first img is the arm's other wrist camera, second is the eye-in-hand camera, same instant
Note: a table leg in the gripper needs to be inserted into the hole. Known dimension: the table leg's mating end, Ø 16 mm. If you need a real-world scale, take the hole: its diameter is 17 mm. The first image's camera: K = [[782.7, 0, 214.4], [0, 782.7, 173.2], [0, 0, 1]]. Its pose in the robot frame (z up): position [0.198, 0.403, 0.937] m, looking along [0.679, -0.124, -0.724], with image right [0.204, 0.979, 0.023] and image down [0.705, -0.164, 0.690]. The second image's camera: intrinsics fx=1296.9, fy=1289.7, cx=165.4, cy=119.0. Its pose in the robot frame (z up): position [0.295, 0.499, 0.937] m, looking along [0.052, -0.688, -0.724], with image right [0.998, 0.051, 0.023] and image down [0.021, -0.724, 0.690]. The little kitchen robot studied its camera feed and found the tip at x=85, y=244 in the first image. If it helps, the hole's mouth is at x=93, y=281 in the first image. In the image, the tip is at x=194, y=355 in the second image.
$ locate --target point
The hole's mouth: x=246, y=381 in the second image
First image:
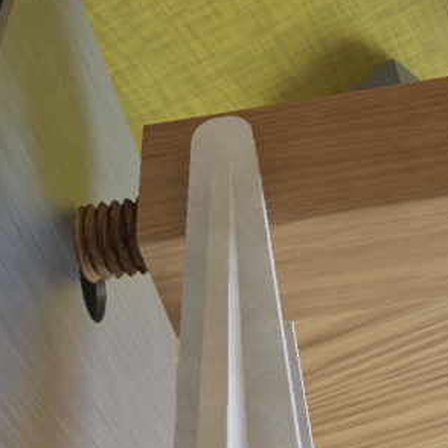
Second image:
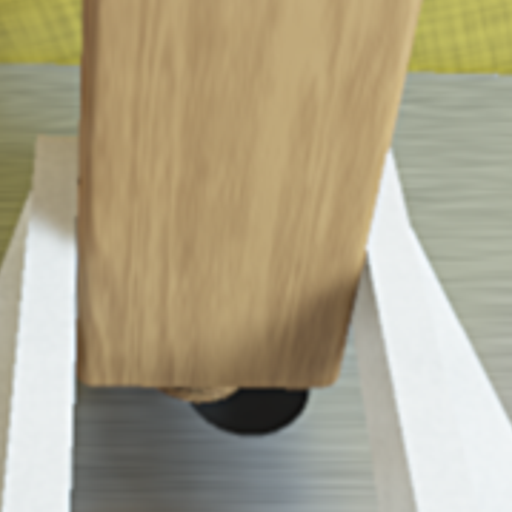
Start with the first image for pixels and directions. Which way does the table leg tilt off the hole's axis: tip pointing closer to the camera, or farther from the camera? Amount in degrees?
0 degrees

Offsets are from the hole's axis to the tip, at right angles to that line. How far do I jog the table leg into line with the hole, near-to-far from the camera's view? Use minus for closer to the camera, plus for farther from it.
+2 mm

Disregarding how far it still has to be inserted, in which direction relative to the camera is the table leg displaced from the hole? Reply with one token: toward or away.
toward
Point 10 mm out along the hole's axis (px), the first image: x=141, y=273
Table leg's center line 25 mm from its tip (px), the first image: x=207, y=224
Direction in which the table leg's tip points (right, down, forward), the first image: [-0.98, 0.16, 0.12]
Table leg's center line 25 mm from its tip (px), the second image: x=207, y=233
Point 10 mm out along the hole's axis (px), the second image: x=254, y=336
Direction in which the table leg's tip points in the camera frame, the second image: [-0.05, 0.72, 0.69]
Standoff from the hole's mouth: 0 mm
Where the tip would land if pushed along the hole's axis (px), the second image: x=194, y=356
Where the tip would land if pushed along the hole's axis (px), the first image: x=84, y=244
